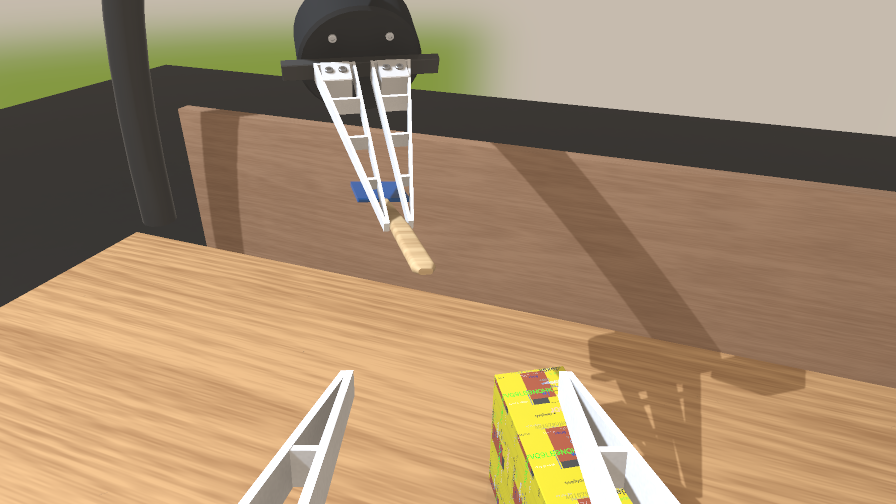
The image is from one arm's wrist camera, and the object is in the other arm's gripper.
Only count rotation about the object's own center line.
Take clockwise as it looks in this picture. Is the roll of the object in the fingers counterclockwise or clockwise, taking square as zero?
clockwise
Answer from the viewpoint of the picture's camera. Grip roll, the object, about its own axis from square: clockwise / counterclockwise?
clockwise
